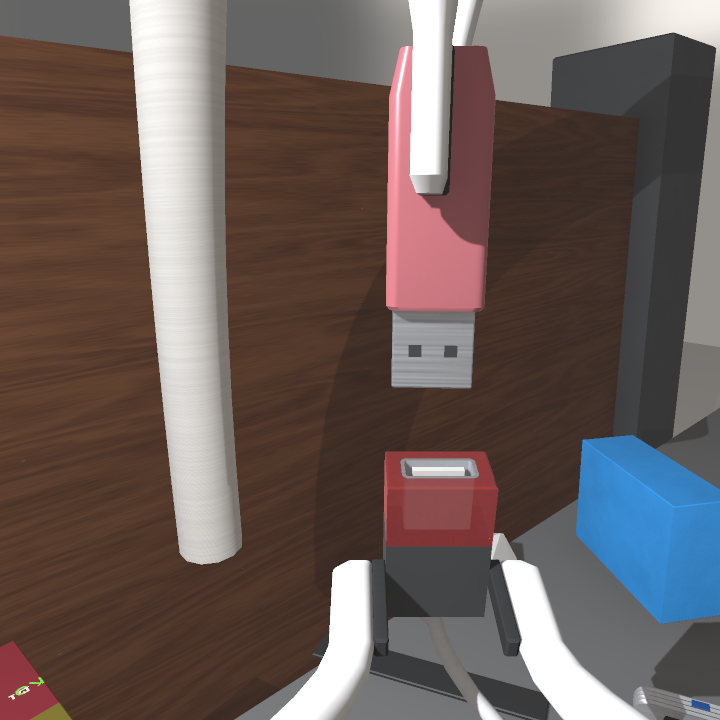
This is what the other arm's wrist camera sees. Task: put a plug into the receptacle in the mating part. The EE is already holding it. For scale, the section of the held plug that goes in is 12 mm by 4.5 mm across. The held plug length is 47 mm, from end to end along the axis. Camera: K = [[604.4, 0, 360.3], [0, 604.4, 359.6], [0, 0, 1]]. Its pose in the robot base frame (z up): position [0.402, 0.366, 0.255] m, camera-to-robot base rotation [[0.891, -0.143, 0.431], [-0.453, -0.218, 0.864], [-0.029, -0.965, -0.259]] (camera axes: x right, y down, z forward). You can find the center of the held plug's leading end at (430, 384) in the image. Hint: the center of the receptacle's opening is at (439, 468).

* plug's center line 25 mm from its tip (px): (436, 217)
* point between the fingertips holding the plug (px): (437, 197)
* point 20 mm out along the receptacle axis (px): (445, 369)
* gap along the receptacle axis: 21.8 mm
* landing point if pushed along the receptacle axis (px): (424, 500)
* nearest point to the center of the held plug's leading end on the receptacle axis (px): (445, 359)
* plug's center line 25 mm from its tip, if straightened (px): (439, 220)
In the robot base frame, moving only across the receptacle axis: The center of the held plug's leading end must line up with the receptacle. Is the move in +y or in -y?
+y
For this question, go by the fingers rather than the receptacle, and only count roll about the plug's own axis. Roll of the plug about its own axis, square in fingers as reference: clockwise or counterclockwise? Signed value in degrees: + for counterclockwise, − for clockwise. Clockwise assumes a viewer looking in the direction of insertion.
10
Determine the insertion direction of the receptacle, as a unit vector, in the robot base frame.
[0.05, 0.15, -0.99]
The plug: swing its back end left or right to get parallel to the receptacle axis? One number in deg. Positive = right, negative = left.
1
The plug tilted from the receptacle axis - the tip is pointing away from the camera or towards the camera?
towards
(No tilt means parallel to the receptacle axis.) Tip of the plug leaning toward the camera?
Yes
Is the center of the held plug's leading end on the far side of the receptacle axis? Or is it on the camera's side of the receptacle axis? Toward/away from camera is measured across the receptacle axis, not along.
camera's side
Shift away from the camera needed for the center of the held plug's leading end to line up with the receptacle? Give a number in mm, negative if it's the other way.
9.9
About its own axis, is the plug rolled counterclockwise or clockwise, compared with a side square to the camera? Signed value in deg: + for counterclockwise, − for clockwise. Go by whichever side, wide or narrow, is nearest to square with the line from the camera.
5
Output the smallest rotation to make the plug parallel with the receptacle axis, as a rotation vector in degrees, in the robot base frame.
[10, -5, 0]
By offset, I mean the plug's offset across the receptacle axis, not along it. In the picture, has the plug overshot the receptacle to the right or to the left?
It has overshot to the left.
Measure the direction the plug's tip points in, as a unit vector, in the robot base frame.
[-0.05, -0.02, -1.00]
